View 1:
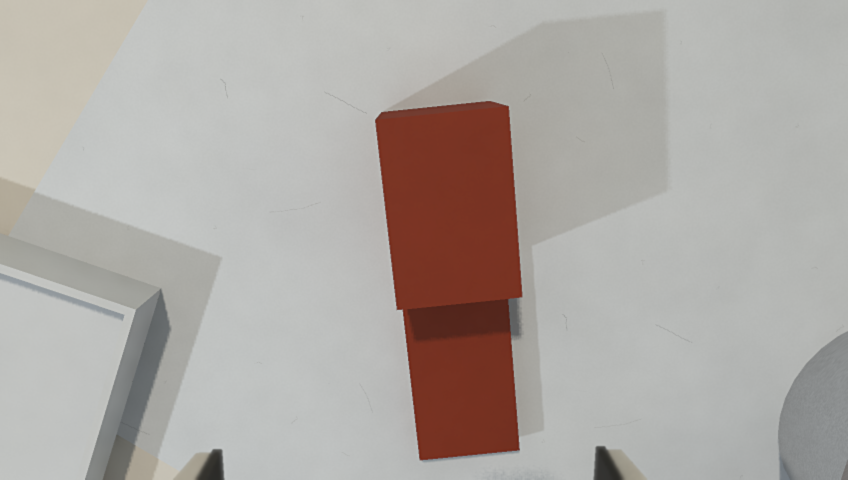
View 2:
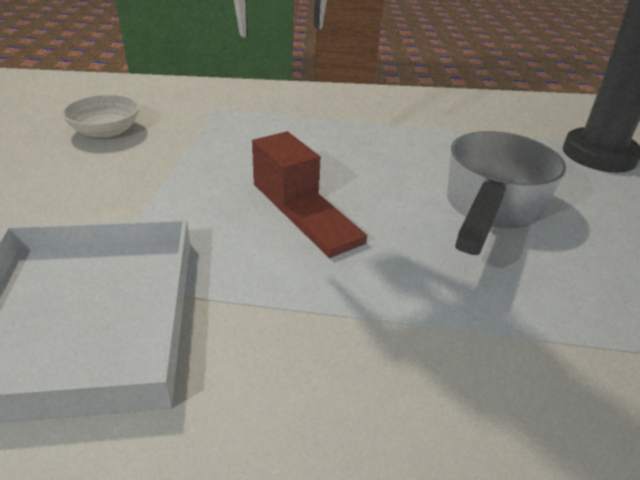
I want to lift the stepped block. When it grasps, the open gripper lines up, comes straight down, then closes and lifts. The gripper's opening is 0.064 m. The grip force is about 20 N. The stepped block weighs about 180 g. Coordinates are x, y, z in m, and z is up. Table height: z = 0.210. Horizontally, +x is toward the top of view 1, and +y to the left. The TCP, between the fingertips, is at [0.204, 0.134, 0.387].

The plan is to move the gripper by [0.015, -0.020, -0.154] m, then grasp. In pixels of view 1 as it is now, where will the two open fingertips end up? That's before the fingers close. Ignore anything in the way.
[377, 215] and [544, 215]

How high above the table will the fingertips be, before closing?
0.024 m

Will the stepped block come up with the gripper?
Yes.

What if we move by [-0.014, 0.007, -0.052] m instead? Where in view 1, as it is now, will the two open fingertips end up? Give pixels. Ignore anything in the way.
[252, 407] and [509, 405]

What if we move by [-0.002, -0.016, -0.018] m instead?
[326, 428] and [647, 425]

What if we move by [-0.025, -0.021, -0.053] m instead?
[366, 445] and [616, 443]

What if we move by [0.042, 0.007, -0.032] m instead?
[214, 198] and [529, 198]

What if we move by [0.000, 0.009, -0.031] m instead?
[217, 394] and [514, 392]
